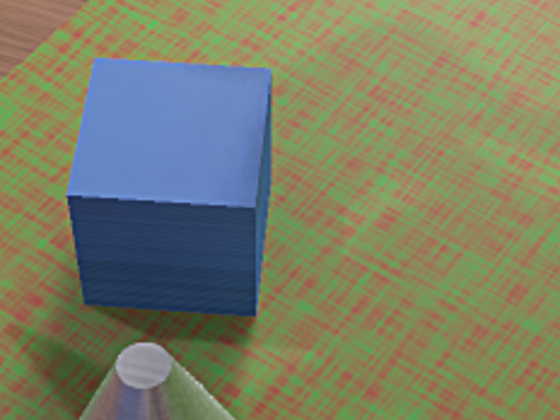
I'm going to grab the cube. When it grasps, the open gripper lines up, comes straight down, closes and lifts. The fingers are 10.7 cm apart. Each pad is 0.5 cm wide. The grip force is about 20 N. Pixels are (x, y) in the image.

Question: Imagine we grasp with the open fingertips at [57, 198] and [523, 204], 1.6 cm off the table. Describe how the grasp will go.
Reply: It's held firmly, and lifts cleanly.
